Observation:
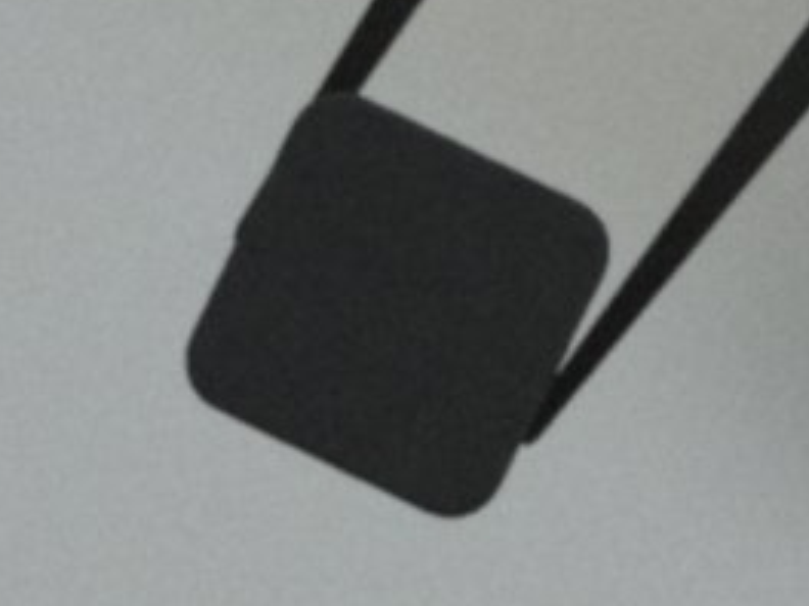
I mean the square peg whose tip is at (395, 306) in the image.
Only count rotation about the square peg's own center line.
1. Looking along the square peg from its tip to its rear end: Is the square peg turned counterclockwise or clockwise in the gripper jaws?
Counterclockwise
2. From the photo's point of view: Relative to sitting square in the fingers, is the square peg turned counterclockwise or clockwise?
Counterclockwise
